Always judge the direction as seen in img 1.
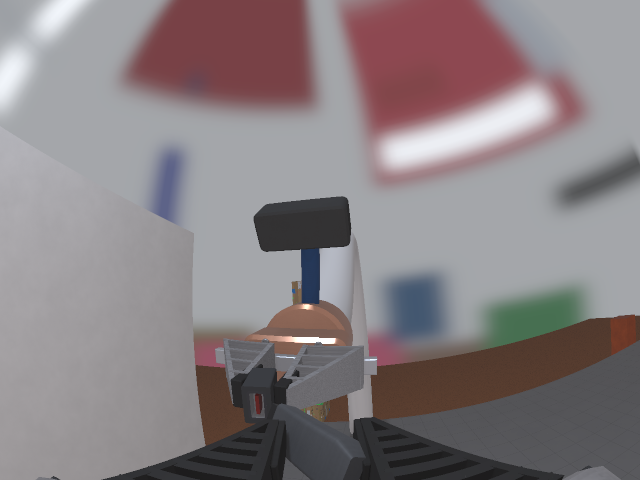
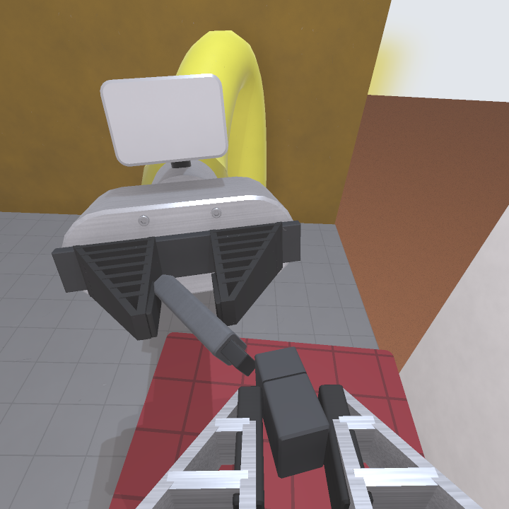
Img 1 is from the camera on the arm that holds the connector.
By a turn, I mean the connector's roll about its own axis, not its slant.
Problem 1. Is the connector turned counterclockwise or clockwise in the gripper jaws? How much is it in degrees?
clockwise, 24 degrees
